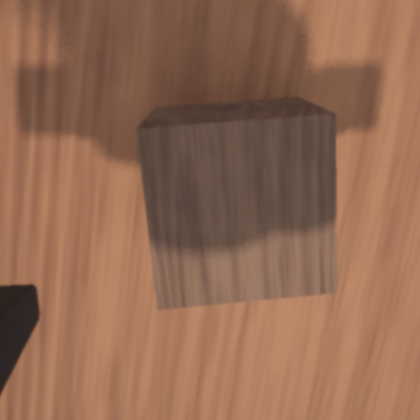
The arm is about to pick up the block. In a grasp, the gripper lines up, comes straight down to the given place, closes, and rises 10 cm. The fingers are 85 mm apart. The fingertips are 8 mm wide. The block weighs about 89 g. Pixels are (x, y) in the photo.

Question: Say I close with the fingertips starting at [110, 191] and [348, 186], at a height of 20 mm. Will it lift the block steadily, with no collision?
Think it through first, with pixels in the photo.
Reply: Way in: clear.
The fingers overlap it by 26 mm from their tips.
Width at the pads: 56 mm
Once gripped, the pads press on it head-on.
Weight: about 89 g
Center of mass: [236, 190], 1 mm horizontally from the middle of where it's gripped
The pads can hold that.
Answer: Yes.
